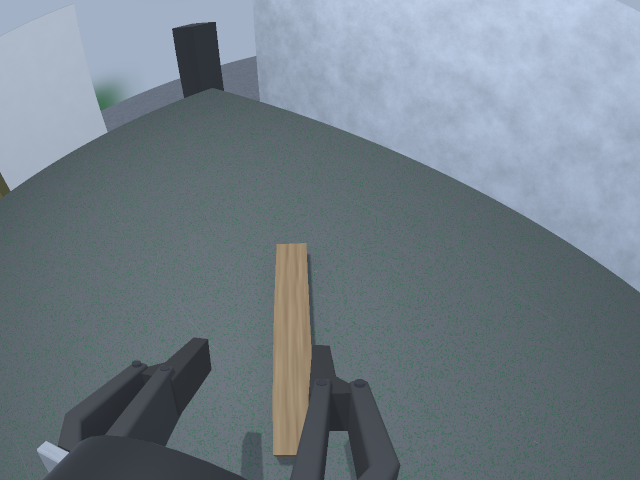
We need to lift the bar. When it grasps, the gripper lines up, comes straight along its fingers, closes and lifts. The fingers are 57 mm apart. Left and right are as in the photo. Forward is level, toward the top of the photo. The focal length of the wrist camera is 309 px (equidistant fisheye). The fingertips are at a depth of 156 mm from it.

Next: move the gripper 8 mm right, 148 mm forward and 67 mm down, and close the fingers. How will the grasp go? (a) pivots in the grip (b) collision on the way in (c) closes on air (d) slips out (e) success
e
